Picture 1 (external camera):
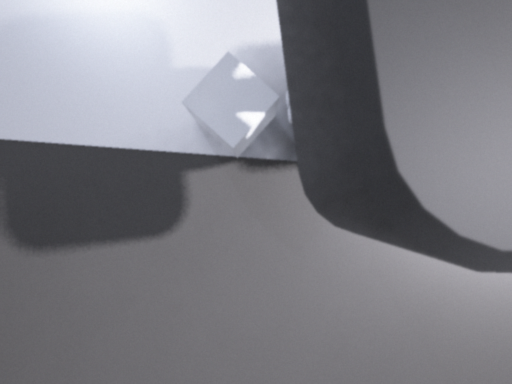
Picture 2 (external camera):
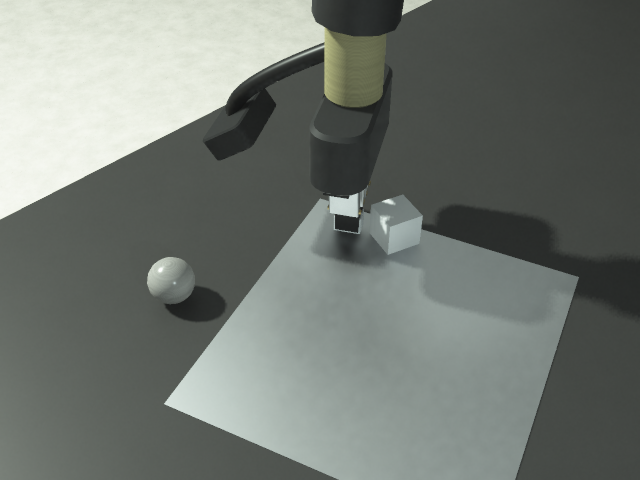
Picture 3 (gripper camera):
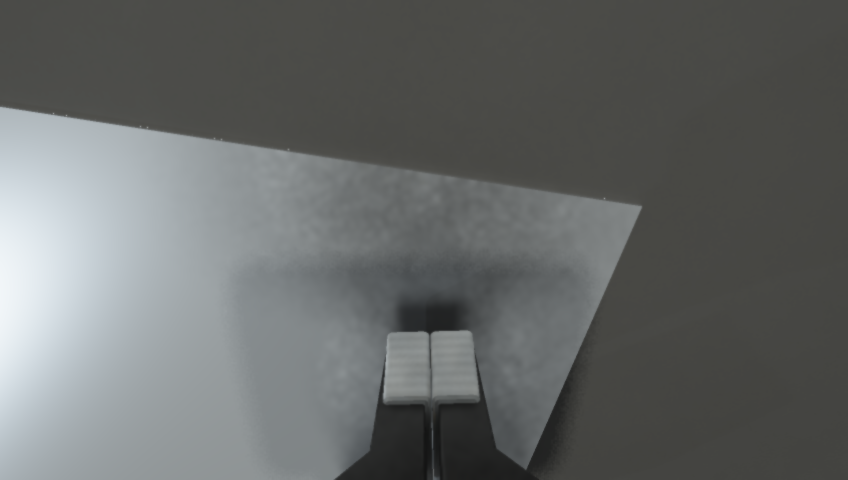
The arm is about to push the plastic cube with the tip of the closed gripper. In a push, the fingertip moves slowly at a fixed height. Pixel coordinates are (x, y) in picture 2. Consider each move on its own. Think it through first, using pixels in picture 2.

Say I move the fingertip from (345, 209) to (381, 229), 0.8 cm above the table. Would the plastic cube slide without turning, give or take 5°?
Center of mass: (395, 224)
Looking along the push, its line passes 0.6 cm right of the center of mass.
Pushing on the right turns it counterclockwise.
Answer: No

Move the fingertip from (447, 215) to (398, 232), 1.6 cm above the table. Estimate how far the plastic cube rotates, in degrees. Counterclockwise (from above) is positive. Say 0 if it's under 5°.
Center of mass: (395, 224)
Looking along the push, its line passes 1.0 cm left of the center of mass.
Pushing on the left turns it clockwise.
Answer: -47

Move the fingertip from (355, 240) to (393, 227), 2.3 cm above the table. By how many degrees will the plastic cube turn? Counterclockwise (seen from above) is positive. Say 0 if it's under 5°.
Center of mass: (395, 224)
Looking along the push, its line passes 0.9 cm right of the center of mass.
Pushing on the right turns it counterclockwise.
Answer: 38

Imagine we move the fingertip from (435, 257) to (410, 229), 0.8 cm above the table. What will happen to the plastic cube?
Center of mass: (395, 224)
Looking along the push, its line passes 1.5 cm right of the center of mass.
Pushing on the right turns it counterclockwise.
Answer: It slides, and turns counterclockwise by about 50° (seen from above).

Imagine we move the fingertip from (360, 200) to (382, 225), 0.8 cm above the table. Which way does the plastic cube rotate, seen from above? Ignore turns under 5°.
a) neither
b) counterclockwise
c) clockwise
Center of mass: (395, 224)
Looking along the push, its line passes 0.6 cm right of the center of mass.
Pushing on the right turns it counterclockwise.
Answer: b
